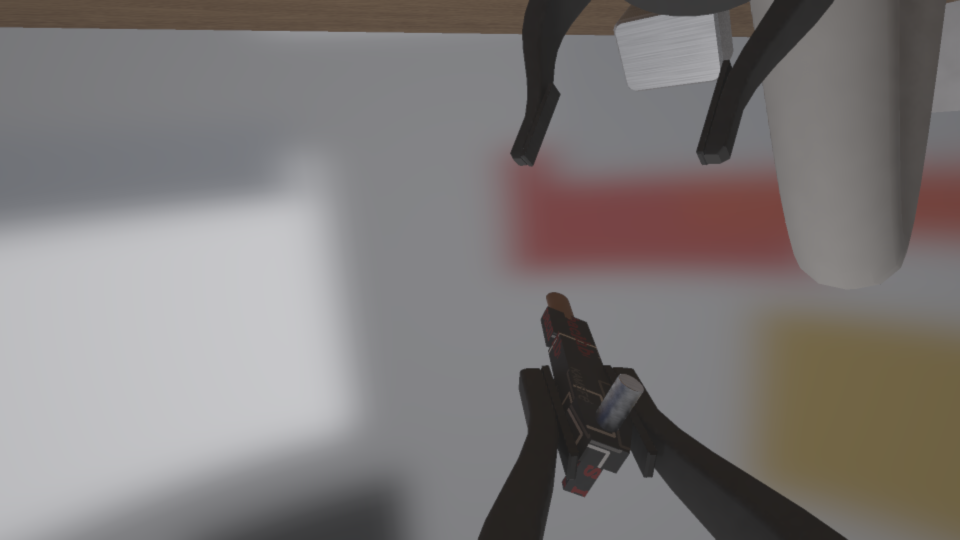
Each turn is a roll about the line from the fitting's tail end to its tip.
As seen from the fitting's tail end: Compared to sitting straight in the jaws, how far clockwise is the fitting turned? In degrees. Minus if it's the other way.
21.4
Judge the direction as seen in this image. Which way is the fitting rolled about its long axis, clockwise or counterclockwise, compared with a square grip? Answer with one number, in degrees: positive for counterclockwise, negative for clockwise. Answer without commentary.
-21.4
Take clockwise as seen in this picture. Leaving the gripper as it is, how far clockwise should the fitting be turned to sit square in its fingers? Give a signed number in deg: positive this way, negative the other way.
-21.4
